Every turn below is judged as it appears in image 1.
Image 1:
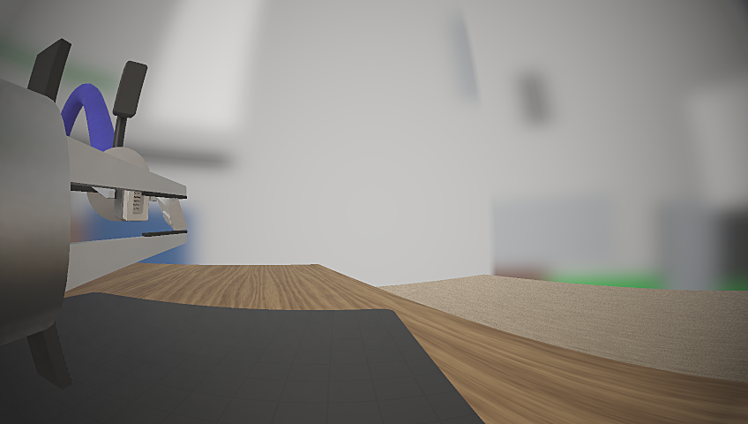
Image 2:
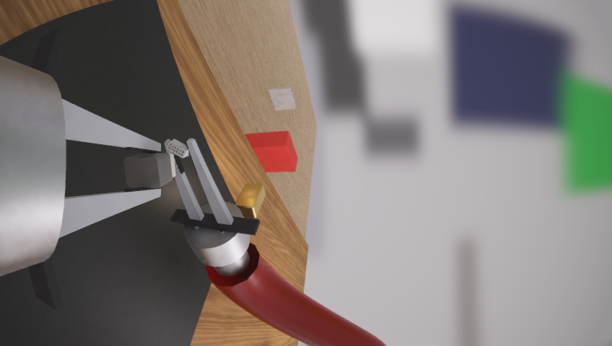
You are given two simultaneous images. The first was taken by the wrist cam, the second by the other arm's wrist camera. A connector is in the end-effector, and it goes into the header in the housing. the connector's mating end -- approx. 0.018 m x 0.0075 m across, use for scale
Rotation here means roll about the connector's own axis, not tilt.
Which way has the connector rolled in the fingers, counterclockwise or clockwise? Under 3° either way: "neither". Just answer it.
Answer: counterclockwise

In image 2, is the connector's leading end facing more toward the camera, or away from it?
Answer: toward
